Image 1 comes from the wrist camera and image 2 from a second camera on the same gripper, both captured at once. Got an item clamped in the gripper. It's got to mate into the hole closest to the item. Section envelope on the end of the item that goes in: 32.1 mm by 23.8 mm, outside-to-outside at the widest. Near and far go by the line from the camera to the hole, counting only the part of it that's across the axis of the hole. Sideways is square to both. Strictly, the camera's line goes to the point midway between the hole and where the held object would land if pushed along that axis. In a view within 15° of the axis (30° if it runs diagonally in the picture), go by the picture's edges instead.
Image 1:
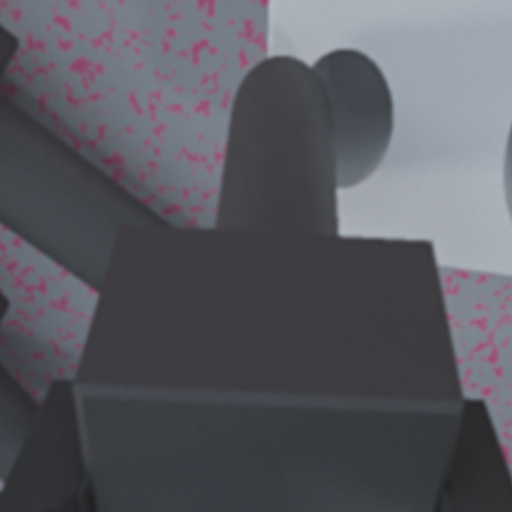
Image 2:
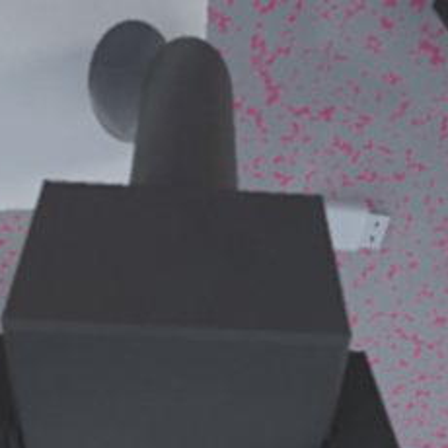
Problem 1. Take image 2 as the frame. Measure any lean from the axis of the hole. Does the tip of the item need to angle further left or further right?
Further left

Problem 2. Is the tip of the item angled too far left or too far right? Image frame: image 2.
Too far right

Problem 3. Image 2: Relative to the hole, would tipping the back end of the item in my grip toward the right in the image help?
Yes

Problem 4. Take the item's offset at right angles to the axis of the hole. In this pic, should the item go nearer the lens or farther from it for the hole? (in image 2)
Nearer

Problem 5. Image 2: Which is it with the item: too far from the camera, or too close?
Too far from the camera, 5 mm.

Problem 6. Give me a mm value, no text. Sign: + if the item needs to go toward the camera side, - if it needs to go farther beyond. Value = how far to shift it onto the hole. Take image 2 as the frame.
5

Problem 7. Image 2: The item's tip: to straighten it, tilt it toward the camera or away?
Toward, by 5°.

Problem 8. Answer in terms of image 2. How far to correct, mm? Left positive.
12 mm
